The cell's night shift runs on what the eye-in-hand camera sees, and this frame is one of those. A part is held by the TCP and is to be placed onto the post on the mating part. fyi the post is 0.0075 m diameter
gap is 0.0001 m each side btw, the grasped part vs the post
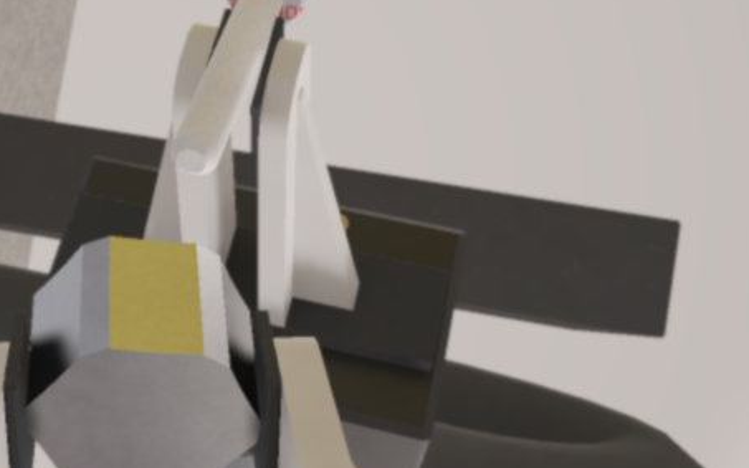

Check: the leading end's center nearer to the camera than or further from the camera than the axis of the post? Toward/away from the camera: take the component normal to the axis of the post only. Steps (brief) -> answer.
Leading end at (140, 311), post at (191, 161)
Gap along the axis ≈ 35.8 mm
Pushed straight on, it lands at (214, 137)
Its miss has a component of 31.1 px nearer to the camera
Scale that way ≈ 5.06 px/mm
Offset = 31.1 / 5.06 = 6.1 mm
=> nearer
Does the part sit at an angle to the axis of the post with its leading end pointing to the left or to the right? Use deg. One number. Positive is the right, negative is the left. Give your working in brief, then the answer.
Leading end at (140, 311)
10 mm back along its center line: (141, 372)
If it were straight, that would be at (115, 370)
The difference has a component of 24.6 px to the right
At about 8.44 px/mm, that's 24.6 / 8.44 = 2.9 mm
Its back end leans asin(2.9 / 10) = 17° that way, so its leading end points to the left
=> -17
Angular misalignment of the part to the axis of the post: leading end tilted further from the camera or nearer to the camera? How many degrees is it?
further, 7 degrees
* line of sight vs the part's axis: 46 degrees
